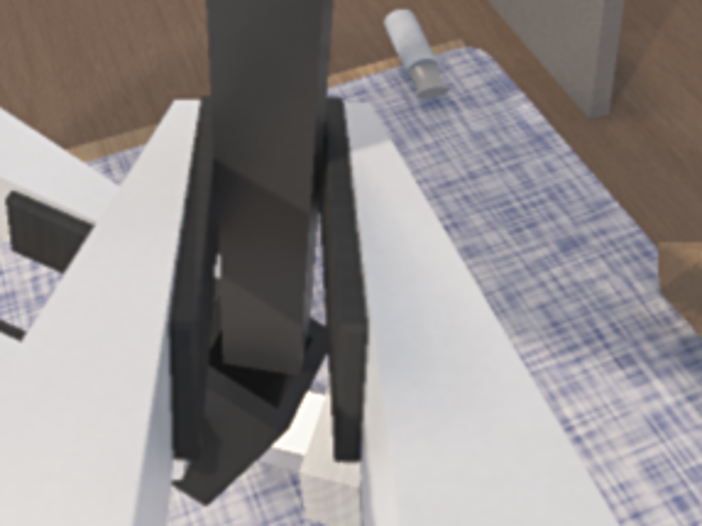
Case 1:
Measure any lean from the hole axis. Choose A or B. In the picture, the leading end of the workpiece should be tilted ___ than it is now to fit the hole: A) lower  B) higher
B
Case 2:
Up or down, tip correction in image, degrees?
Up 6°
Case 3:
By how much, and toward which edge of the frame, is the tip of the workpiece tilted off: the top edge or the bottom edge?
6° toward the bottom edge
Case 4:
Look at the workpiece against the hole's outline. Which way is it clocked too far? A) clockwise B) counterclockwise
B
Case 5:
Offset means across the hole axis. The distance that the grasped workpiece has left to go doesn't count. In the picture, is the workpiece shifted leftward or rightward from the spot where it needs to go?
It's shifted rightward.
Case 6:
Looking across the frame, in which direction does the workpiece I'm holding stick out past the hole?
To the right.
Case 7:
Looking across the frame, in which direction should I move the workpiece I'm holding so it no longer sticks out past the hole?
To the left.
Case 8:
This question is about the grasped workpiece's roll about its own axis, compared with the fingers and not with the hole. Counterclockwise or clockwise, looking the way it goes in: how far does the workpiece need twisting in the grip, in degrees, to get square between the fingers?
counterclockwise, 9 degrees
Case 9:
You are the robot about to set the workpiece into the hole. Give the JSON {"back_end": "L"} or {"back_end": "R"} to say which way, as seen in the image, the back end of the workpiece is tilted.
{"back_end": "L"}
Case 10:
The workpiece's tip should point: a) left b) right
a
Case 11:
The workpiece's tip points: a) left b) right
b
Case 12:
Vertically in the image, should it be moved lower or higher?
Lower
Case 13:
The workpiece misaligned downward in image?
No
